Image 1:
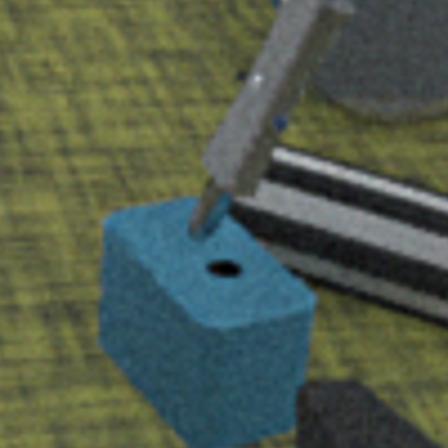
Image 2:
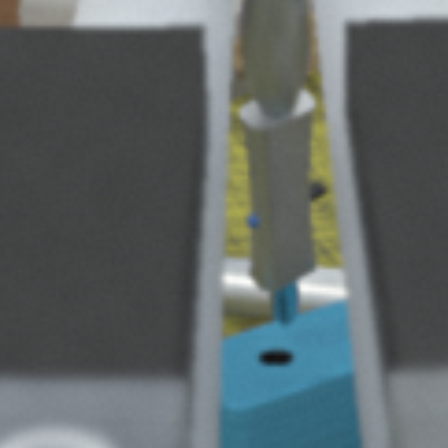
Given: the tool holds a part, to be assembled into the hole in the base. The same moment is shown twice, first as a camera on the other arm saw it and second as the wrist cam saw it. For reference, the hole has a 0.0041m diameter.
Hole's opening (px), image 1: (224, 268)
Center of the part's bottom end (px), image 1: (194, 239)
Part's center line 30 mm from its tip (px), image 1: (307, 24)
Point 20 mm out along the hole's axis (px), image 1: (239, 114)
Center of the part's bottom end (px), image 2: (285, 321)
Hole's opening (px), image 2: (275, 357)
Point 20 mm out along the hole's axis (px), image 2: (269, 207)
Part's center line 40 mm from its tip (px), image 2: (275, 65)
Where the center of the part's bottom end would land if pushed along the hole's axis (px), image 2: (285, 342)
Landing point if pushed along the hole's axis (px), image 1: (192, 260)

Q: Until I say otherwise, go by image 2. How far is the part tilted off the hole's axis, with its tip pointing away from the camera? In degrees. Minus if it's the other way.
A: 20

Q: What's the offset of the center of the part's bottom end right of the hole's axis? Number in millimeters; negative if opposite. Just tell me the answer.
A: 1

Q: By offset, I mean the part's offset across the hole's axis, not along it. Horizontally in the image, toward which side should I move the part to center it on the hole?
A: The left.

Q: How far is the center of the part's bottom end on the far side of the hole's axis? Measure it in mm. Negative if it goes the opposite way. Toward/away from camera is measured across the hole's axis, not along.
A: 4

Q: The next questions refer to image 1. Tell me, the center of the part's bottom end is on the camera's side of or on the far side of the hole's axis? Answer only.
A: Far side
